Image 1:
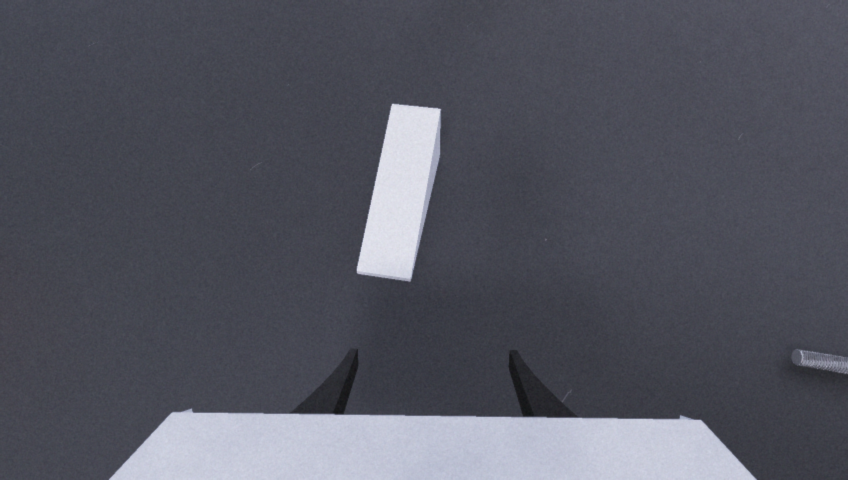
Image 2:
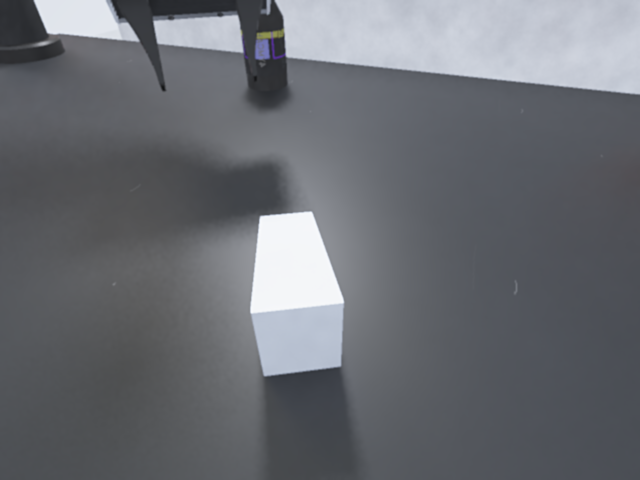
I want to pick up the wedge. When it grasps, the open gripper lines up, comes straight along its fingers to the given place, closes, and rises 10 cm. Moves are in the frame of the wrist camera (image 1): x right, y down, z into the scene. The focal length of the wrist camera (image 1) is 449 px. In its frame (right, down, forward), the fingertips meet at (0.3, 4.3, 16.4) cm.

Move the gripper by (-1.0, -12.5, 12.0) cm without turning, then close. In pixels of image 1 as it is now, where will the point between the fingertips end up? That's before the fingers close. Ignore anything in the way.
(413, 109)

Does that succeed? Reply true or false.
false
